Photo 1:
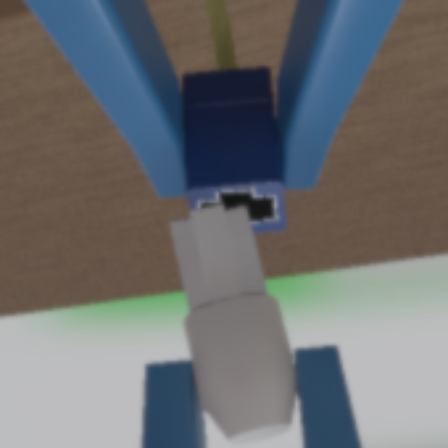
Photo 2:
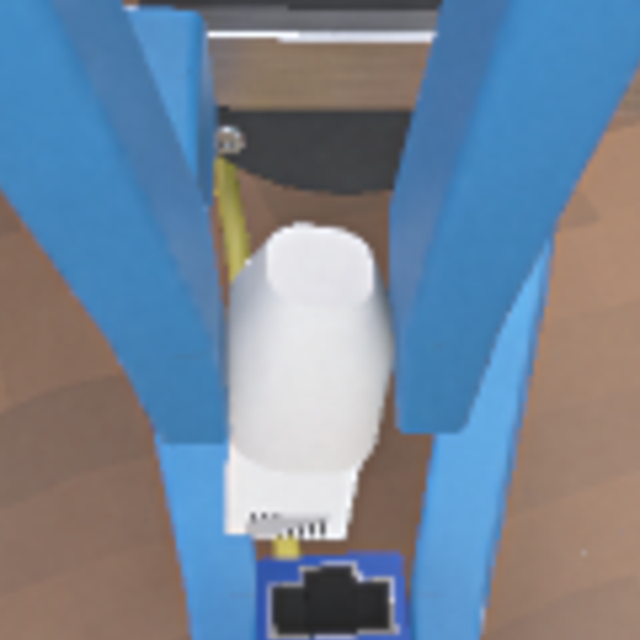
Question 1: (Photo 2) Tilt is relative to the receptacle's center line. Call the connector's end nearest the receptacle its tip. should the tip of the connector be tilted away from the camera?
no
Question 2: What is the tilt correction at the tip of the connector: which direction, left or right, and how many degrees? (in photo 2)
Right, 9°
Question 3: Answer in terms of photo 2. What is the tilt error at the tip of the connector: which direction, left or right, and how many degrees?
Left, 9°
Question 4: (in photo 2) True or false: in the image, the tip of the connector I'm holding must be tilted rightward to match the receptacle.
True
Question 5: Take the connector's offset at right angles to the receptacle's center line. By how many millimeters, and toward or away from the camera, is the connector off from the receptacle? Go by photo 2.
7.6 mm away from the camera.
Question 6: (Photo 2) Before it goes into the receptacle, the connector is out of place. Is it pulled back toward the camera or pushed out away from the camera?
Pushed out
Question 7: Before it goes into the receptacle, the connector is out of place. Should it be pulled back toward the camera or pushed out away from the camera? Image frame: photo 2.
Pulled back
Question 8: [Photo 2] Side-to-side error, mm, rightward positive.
-3.9 mm
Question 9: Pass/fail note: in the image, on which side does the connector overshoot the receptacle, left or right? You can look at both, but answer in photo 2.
Left
